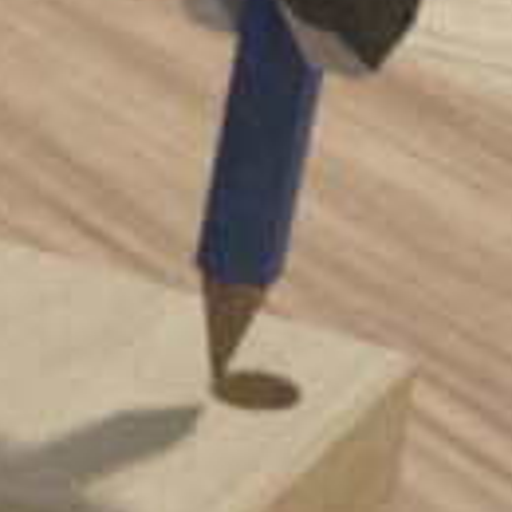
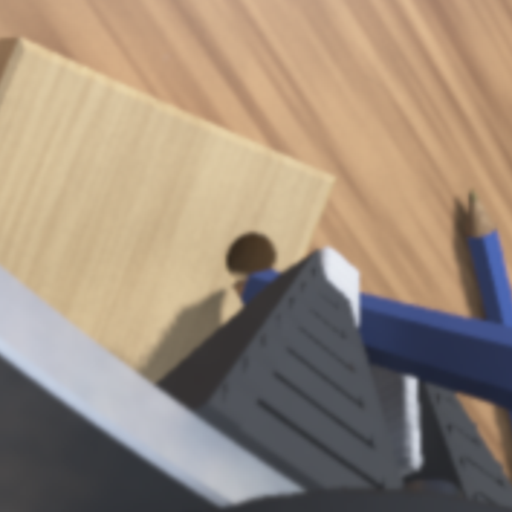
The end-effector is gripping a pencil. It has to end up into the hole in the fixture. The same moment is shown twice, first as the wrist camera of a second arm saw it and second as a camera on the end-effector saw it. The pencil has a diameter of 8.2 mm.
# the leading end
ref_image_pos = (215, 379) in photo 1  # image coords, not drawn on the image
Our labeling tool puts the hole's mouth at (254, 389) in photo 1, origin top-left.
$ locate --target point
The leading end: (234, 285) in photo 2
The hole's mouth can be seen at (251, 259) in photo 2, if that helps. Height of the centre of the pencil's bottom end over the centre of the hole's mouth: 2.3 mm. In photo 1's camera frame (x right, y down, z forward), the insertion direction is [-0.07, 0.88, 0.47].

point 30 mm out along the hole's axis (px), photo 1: (292, 83)
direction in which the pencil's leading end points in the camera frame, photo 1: [-0.15, 0.91, 0.39]
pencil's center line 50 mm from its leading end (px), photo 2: (420, 343)
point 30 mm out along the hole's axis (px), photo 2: (332, 306)
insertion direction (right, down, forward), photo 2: [-0.48, -0.03, 0.88]
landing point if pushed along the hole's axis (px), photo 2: (229, 282)
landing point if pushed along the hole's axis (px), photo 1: (213, 401)

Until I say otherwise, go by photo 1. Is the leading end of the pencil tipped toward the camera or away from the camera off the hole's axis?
toward

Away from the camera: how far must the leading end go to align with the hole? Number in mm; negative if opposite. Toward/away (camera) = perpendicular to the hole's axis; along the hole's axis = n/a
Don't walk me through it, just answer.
4

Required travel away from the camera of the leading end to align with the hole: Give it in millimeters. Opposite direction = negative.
4

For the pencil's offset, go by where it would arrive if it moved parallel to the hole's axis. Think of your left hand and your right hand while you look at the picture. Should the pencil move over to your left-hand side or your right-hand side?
It should move over to the right-hand side.

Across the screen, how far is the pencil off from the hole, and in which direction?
4 mm to the left

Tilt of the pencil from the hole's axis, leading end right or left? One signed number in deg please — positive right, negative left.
-4

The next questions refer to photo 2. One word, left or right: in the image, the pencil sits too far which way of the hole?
left

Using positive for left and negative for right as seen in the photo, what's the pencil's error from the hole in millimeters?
+4 mm

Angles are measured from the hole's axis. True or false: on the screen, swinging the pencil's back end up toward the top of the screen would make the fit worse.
True

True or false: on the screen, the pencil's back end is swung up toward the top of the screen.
True
